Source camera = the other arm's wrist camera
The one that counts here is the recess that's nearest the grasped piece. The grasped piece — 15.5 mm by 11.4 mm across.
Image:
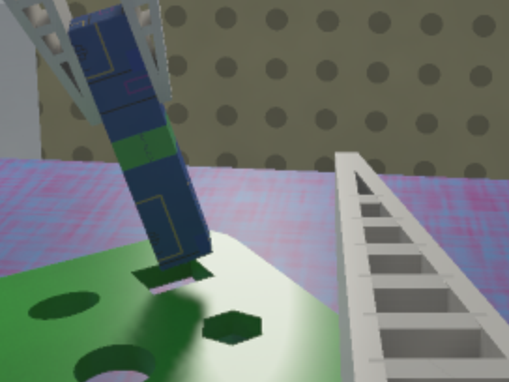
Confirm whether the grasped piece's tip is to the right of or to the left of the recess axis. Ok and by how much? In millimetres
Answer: 4 mm right
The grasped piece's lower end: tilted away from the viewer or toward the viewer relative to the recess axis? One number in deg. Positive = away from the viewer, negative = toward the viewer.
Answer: +5
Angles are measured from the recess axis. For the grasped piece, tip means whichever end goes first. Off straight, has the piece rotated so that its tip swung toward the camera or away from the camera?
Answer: Away from the camera
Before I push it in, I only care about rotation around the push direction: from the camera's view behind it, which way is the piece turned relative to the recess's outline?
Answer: Clockwise
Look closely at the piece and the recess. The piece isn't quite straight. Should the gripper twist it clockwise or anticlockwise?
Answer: anticlockwise
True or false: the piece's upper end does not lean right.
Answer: true
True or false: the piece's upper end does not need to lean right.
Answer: false
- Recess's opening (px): x=173, y=274
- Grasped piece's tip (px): x=186, y=252
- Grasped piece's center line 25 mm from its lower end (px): x=158, y=179
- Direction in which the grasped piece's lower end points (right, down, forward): [0.26, 0.90, 0.35]
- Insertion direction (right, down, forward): [-0.02, 0.97, 0.23]
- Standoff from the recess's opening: 7 mm
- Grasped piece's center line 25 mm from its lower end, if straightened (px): x=185, y=171
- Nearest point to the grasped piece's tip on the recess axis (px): x=172, y=251
